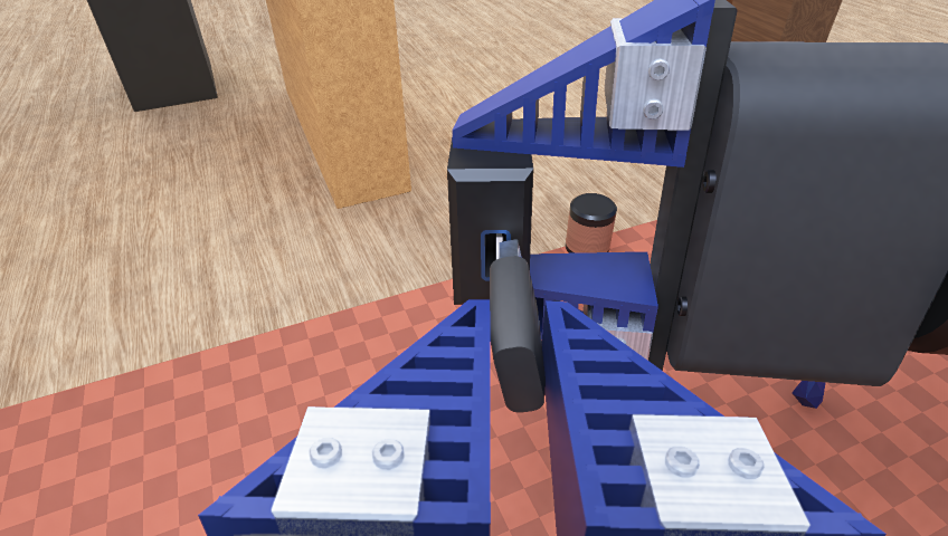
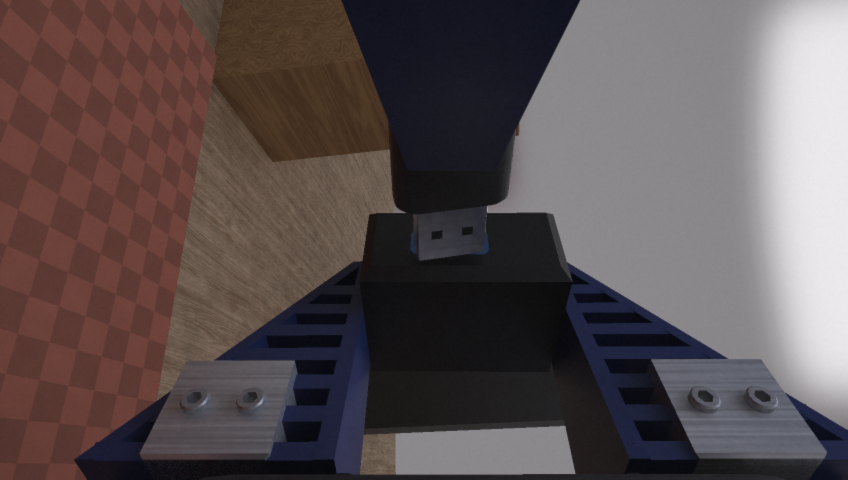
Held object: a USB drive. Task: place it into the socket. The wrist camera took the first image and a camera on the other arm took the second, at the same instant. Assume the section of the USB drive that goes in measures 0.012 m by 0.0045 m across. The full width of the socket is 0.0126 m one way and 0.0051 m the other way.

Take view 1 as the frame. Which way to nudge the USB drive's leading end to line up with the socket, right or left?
Left
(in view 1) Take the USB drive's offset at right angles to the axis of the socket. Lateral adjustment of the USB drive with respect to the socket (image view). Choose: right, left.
Left
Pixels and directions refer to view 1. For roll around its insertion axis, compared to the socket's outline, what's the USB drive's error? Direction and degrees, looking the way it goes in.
Counterclockwise 11.5°
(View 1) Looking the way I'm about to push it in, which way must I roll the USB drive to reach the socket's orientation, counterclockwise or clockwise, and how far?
Clockwise, 11.5°.
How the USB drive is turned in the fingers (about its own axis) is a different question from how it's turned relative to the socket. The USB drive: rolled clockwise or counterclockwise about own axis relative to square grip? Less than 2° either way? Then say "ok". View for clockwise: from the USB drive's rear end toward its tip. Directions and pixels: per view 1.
Counterclockwise
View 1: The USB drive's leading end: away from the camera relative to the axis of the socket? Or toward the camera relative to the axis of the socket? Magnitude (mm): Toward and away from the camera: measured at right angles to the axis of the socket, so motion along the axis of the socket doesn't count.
Away, 0.4 mm
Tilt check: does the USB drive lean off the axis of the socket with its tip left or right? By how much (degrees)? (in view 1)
0.0°
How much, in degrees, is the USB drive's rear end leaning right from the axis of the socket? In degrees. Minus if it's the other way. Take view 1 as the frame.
0.0
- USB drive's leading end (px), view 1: (512, 261)
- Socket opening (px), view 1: (495, 256)
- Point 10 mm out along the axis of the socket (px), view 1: (495, 279)
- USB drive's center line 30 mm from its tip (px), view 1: (517, 344)
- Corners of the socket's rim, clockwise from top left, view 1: (484, 233), (506, 233), (506, 277), (485, 277)
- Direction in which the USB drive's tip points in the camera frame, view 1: [0.03, -0.55, 0.83]
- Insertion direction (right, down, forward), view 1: [0.03, -0.55, 0.83]
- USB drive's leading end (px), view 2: (448, 248)
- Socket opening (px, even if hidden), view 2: (449, 241)
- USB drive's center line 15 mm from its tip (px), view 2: (450, 180)
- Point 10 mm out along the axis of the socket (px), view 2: (450, 199)
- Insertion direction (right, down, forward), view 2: [0.01, 0.75, 0.66]
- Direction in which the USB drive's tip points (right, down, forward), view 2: [0.01, 0.75, 0.66]
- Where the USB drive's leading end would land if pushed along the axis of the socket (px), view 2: (448, 256)
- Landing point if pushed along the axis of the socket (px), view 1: (512, 257)
